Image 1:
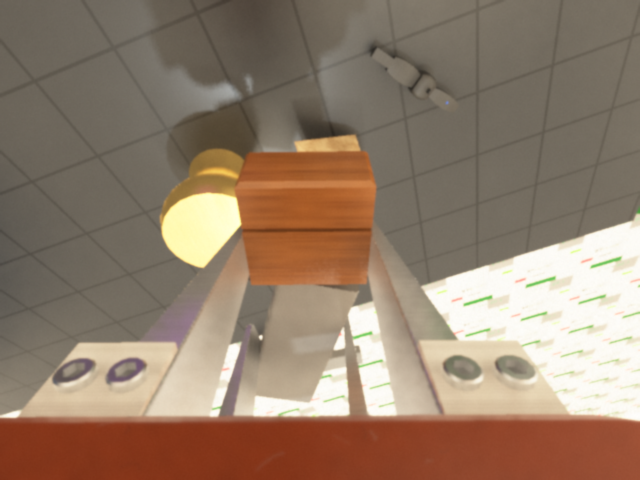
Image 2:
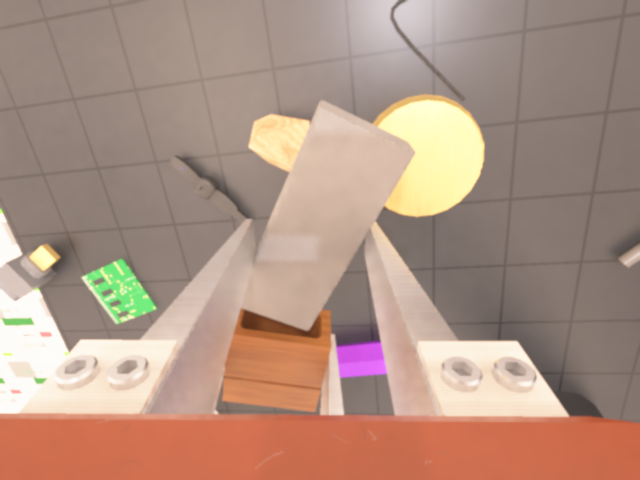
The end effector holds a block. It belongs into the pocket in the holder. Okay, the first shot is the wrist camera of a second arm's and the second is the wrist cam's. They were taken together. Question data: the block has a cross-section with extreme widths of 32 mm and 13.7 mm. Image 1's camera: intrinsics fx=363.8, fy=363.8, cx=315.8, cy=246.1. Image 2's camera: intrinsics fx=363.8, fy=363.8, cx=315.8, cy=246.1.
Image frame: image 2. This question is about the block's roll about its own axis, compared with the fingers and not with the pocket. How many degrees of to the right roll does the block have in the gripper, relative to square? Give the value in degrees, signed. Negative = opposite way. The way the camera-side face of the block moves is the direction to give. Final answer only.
-1.0
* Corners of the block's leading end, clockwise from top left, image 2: [241, 284], [311, 309], [309, 332], [234, 305]
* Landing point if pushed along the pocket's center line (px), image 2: [273, 319]
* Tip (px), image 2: [275, 307]
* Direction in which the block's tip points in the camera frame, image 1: [0.24, -0.78, -0.57]

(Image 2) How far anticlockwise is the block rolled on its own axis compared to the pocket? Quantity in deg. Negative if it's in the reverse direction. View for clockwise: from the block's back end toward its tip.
0.0
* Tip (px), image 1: [319, 274]

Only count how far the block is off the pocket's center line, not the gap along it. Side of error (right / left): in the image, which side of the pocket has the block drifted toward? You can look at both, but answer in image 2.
Left

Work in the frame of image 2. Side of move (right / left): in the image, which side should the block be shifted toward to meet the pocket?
Right
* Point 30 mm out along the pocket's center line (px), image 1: [311, 314]
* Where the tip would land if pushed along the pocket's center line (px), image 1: [319, 262]
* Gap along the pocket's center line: 0.0062 m

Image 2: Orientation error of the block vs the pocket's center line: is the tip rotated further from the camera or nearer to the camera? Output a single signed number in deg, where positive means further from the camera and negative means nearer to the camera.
+2.8

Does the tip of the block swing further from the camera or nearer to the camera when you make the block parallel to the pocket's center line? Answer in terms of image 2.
Nearer
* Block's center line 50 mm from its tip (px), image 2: [326, 207]
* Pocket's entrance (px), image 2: [282, 321]

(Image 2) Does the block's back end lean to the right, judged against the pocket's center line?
Yes
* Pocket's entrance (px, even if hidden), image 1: [309, 263]

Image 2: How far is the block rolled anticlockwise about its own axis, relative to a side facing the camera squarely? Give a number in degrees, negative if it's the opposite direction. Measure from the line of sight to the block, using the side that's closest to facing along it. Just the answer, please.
+11.0
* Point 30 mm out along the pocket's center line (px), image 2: [291, 261]
